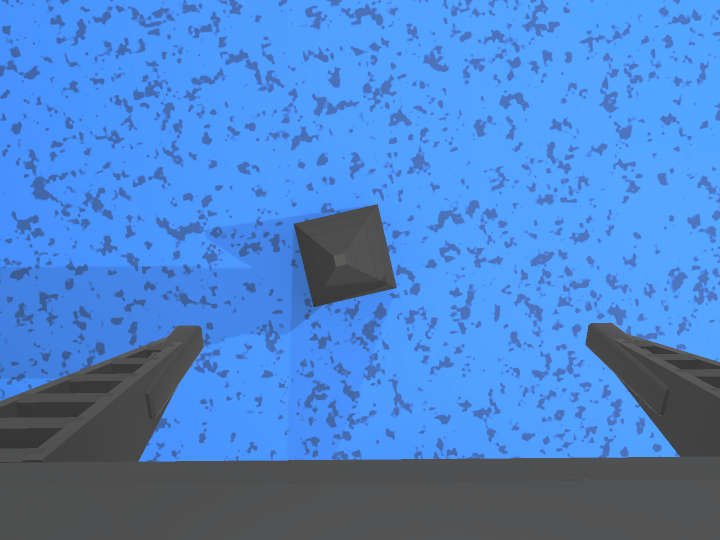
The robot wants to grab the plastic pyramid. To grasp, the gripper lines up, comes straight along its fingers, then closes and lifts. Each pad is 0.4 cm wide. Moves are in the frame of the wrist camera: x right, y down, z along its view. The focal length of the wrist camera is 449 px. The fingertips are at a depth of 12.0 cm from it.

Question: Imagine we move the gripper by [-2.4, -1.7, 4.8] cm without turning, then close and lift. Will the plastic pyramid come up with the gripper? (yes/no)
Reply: yes

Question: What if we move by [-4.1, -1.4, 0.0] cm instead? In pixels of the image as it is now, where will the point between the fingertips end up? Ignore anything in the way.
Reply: [241, 283]
